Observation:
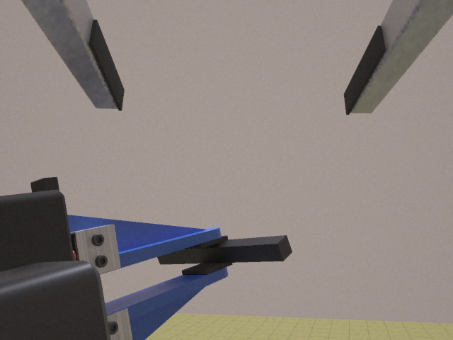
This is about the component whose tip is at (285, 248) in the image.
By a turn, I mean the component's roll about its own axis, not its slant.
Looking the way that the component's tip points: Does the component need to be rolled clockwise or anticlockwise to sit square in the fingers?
Anticlockwise
